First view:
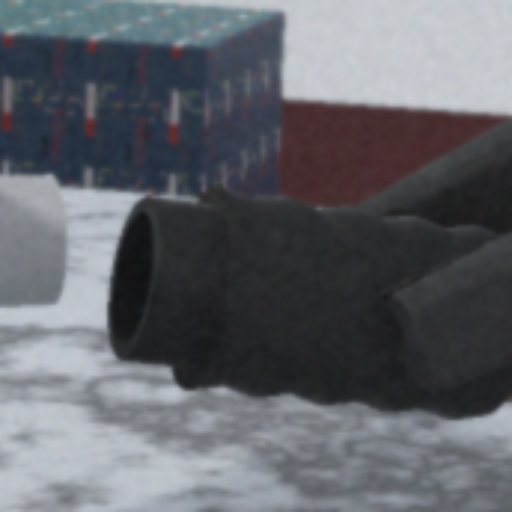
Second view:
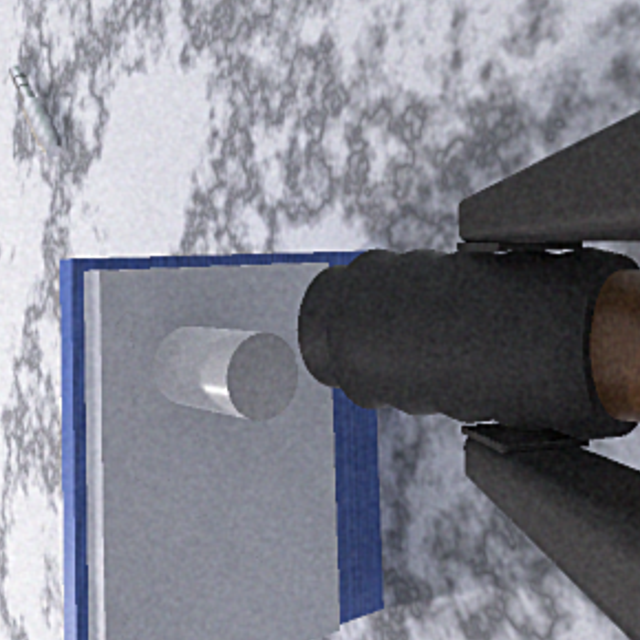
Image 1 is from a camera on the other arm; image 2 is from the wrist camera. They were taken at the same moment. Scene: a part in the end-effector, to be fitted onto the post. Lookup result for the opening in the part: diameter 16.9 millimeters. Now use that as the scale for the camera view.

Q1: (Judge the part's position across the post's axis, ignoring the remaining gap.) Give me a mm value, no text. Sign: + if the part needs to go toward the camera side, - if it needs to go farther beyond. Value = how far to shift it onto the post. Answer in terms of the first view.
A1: 10.6
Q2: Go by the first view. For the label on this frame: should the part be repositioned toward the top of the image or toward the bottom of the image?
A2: Top
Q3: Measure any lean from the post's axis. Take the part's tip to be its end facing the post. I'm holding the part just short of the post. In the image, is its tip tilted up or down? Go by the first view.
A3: Up
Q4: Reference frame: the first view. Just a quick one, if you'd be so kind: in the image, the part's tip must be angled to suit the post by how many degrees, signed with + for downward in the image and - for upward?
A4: +10°
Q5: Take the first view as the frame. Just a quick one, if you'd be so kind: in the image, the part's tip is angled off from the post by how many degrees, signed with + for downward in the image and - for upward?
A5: -10°
